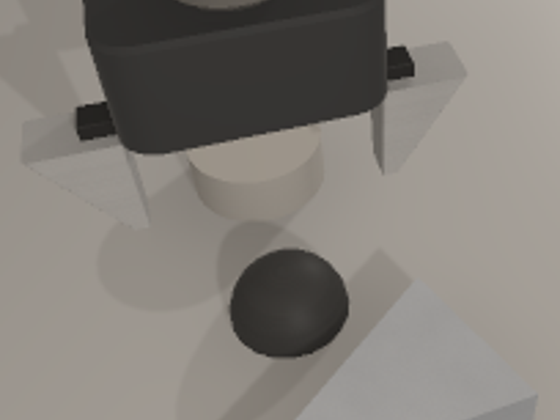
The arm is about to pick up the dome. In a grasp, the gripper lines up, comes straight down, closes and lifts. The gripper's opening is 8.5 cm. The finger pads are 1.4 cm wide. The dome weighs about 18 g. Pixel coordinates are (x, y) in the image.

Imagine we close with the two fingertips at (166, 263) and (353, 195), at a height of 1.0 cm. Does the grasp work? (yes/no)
no
